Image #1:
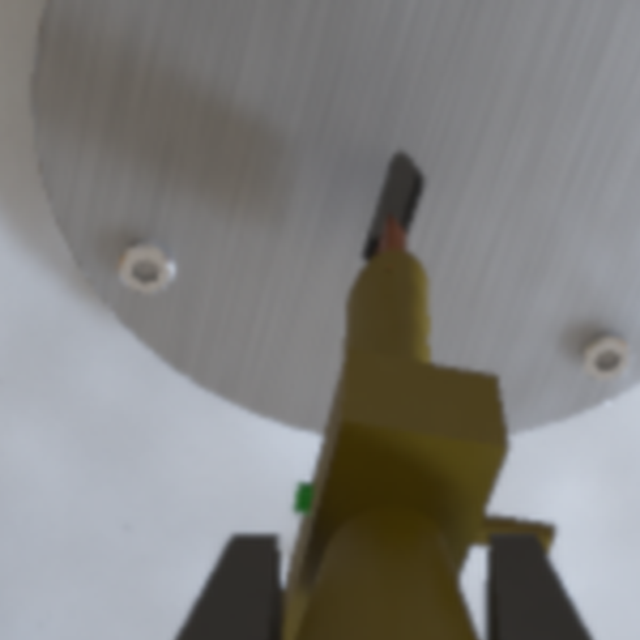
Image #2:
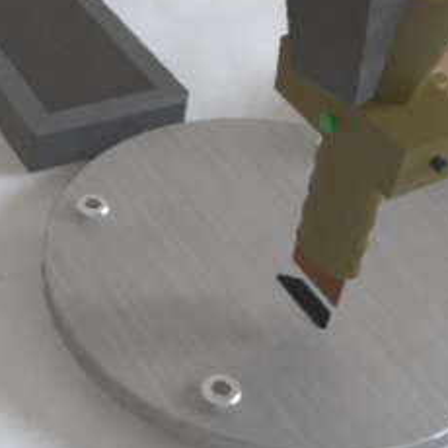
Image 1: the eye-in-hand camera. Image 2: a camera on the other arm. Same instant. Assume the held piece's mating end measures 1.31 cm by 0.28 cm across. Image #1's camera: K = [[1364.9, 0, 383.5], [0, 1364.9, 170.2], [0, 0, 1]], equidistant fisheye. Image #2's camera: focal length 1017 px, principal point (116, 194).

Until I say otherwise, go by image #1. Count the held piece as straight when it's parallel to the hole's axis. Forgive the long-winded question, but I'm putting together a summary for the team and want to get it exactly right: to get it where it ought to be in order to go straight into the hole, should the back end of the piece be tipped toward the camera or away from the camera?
Toward
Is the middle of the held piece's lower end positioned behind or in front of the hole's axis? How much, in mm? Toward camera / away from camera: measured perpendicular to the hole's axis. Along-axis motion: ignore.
Behind, 2.2 mm
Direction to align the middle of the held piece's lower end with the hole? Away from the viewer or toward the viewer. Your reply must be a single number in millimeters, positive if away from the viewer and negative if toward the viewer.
-2.2
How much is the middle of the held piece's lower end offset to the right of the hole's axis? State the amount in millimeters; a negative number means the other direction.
-1.7
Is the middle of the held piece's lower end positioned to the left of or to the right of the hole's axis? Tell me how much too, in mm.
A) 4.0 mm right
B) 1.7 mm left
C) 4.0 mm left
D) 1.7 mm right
B
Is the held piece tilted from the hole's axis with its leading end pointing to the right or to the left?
Right
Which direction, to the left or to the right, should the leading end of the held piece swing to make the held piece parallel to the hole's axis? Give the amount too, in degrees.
Left, 4.3 deg
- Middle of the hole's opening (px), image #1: (395, 210)
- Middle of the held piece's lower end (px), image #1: (386, 262)
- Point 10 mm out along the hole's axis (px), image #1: (402, 256)
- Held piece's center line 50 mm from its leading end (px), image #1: (384, 604)
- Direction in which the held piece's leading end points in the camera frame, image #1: [0.01, -0.50, 0.86]
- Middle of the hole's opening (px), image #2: (306, 298)
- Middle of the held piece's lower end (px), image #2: (319, 281)
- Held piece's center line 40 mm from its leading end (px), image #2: (369, 104)
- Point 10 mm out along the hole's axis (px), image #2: (317, 259)
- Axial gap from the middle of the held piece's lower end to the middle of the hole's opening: 7.3 mm
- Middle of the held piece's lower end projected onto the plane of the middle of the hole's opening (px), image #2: (311, 309)
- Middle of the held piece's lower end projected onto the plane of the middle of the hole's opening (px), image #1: (382, 229)
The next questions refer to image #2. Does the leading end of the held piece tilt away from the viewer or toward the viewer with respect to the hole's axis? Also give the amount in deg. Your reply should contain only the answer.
Away, 4.7 deg
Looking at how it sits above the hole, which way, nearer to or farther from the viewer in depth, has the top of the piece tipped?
Toward the viewer
